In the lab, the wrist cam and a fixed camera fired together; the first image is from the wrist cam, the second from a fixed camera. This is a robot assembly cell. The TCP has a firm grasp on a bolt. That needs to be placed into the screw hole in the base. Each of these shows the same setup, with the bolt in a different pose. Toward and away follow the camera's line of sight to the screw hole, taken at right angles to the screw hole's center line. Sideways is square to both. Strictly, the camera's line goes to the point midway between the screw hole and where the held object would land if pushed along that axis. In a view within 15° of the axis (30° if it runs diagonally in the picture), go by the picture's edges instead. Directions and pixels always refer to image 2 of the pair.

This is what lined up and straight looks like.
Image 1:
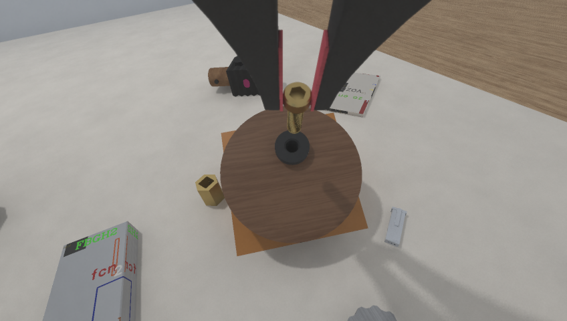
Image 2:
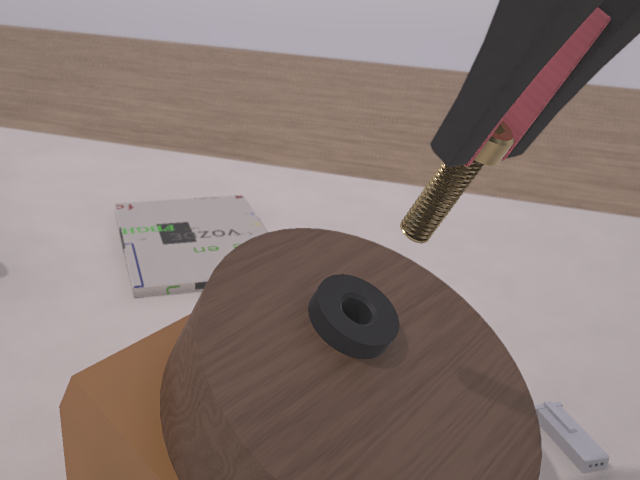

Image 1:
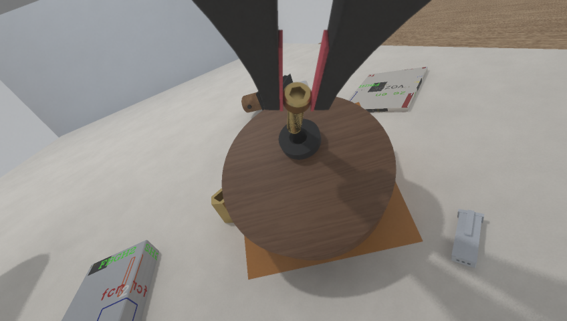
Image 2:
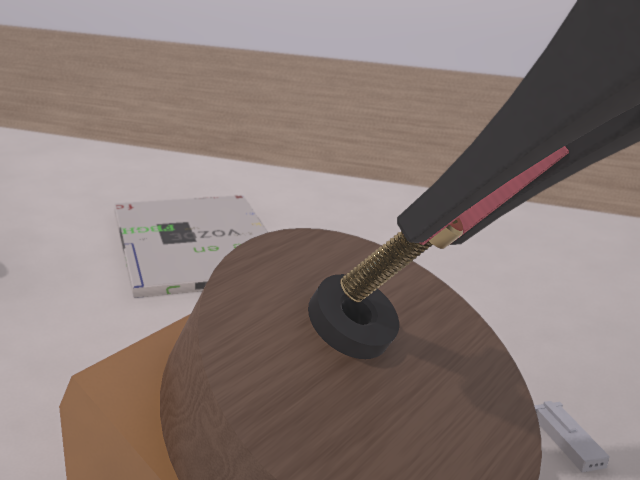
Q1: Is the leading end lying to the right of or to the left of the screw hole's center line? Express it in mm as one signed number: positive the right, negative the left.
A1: -4
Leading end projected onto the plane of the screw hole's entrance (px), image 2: (344, 298)

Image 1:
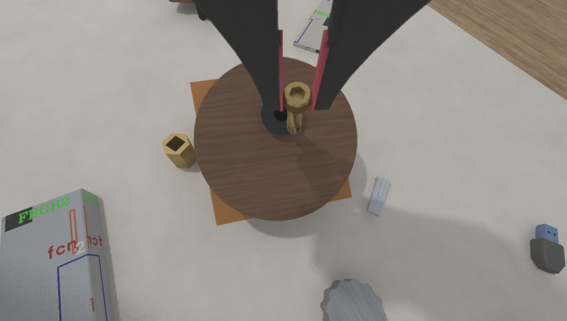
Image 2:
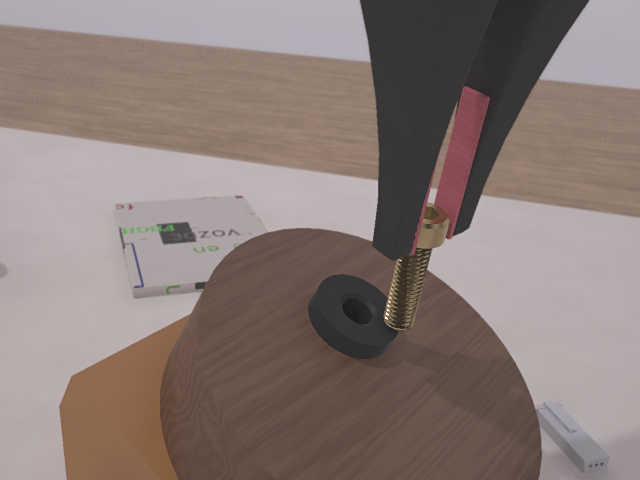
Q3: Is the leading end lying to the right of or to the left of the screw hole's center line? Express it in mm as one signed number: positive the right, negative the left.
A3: 10
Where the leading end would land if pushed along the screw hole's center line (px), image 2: (394, 326)
